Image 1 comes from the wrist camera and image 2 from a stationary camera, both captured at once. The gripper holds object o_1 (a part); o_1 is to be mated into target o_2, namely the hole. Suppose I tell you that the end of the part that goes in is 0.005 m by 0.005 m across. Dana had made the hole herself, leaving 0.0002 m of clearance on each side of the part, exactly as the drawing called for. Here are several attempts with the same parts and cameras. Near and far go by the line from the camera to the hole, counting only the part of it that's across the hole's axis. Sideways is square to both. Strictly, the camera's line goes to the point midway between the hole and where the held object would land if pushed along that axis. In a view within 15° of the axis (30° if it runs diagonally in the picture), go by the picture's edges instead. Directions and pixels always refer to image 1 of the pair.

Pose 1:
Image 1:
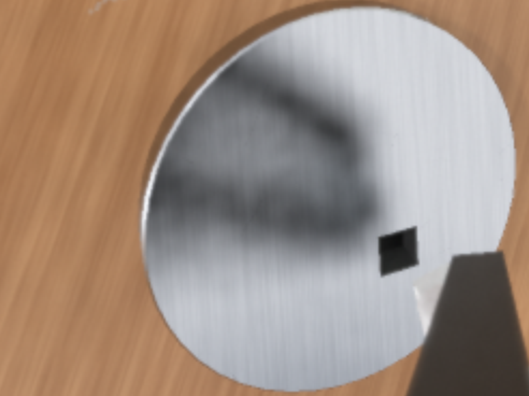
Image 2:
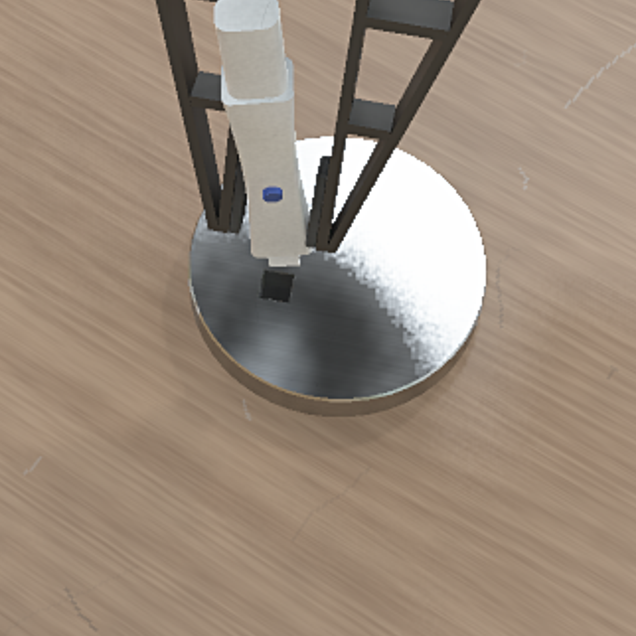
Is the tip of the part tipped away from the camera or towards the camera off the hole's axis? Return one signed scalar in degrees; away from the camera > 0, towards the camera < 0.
-5

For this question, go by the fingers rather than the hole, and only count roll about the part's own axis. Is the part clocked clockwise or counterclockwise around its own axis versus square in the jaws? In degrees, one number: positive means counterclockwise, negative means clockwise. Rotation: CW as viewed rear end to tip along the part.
12

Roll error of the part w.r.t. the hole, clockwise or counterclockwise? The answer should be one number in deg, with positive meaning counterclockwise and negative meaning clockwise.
12
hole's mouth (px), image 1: (398, 251)
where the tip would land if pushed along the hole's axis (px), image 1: (399, 242)

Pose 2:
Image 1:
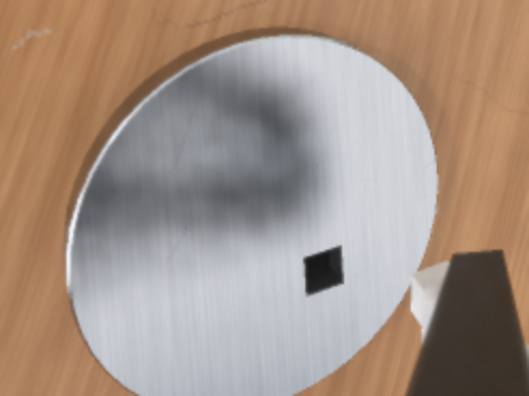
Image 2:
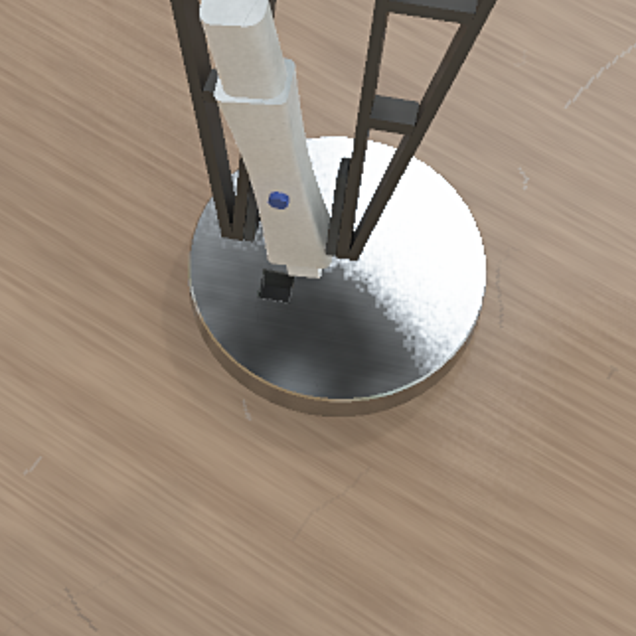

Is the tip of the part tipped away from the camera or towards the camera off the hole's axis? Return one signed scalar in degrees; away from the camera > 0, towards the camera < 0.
-8

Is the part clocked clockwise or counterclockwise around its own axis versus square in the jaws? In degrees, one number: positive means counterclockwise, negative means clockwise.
0

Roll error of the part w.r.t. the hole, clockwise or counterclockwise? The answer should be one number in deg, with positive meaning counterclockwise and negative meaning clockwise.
0
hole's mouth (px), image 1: (324, 270)
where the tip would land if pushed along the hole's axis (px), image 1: (361, 217)
